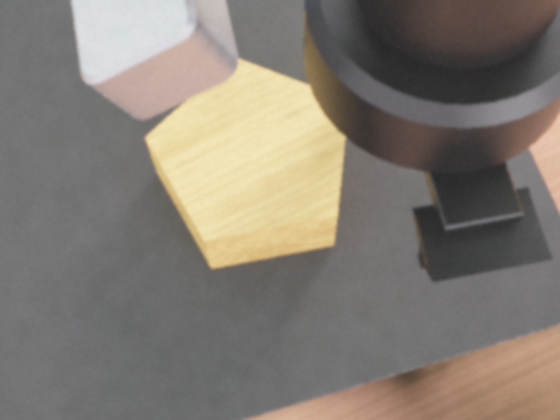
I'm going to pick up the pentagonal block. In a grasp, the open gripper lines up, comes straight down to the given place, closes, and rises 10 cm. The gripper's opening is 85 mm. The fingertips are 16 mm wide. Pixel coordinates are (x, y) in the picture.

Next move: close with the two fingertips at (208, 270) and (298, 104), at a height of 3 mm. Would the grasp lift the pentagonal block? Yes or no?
Yes
